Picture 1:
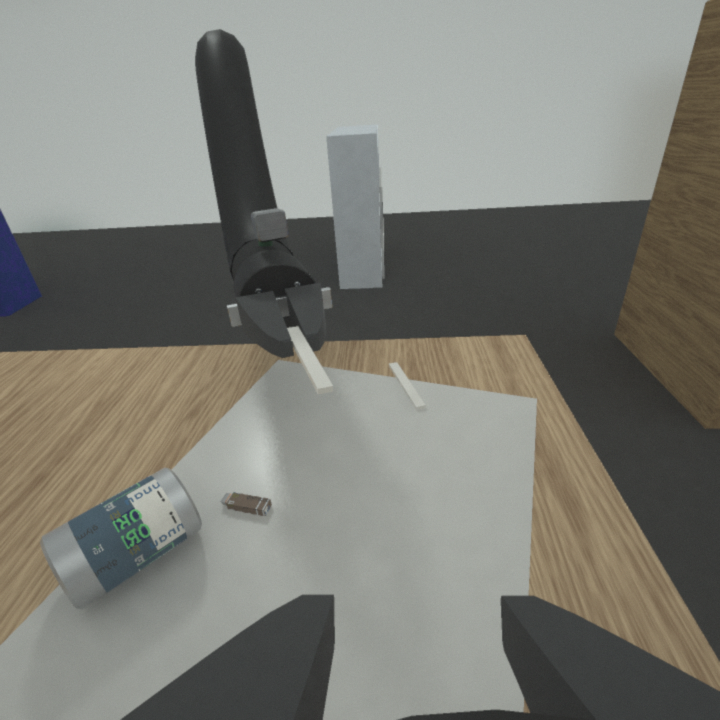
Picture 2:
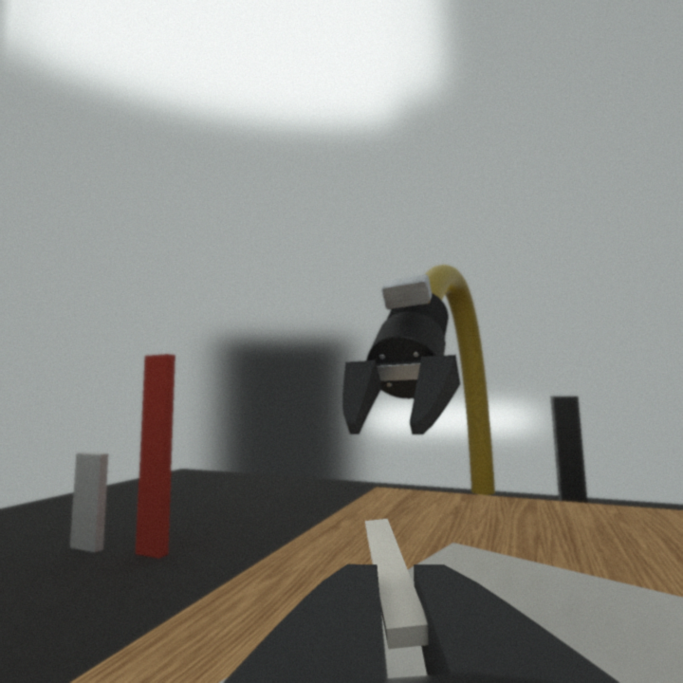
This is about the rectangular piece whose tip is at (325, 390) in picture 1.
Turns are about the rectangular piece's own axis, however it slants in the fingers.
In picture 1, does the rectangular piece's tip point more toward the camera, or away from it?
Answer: Toward

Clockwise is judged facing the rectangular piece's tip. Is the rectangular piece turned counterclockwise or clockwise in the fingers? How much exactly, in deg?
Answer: Clockwise, 5°
